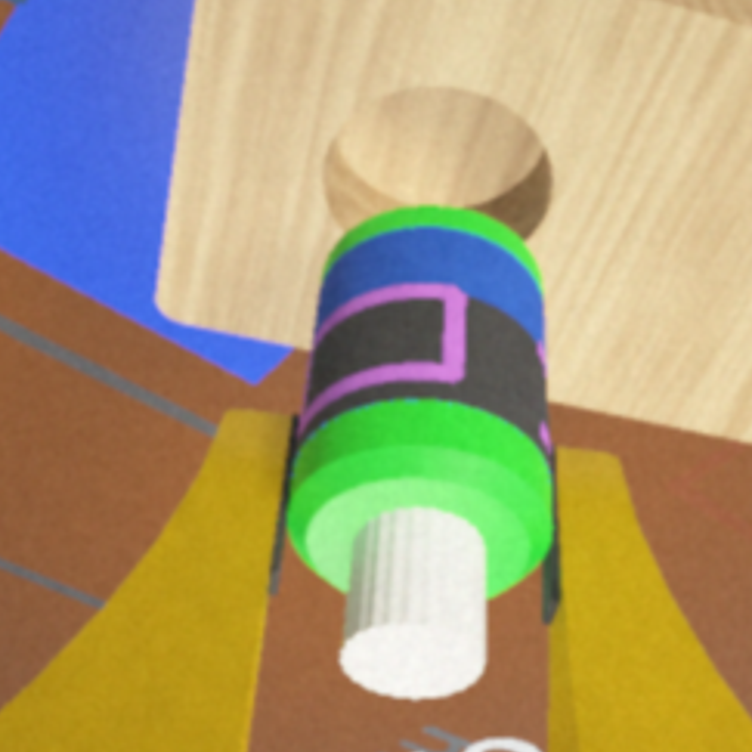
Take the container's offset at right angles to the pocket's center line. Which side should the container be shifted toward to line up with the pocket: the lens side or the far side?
the lens side
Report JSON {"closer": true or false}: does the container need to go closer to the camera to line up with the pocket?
{"closer": true}
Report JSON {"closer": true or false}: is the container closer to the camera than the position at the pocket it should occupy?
{"closer": false}
